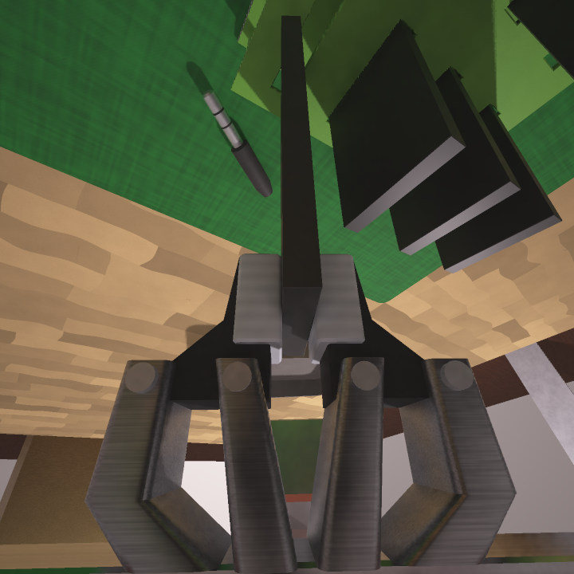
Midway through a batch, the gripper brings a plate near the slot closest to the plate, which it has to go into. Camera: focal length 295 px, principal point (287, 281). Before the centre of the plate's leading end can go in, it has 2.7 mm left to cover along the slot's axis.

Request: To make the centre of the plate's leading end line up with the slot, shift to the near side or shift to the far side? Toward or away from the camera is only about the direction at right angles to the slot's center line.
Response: Near side

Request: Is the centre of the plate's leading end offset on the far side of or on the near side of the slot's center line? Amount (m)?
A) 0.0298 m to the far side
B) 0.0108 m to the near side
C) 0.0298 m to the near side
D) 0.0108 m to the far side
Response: D

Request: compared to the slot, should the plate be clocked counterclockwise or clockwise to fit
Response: clockwise

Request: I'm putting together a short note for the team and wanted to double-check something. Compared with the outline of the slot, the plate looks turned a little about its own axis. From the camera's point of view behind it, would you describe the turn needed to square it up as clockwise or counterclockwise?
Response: Clockwise
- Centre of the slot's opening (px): (308, 40)
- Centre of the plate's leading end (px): (289, 81)
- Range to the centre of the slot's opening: 13.1 cm
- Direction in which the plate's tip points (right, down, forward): [-0.01, -0.87, 0.49]
